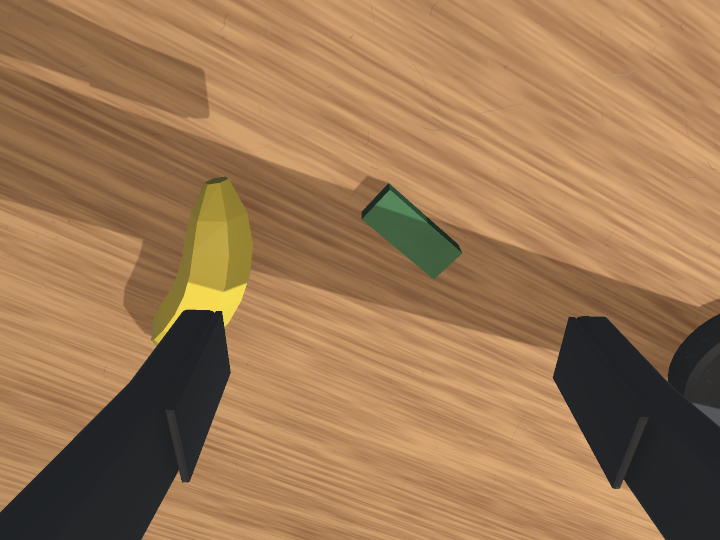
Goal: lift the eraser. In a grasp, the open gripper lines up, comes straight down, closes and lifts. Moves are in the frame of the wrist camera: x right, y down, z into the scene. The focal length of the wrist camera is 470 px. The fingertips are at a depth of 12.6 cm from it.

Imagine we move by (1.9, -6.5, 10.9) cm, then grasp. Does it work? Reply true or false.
false
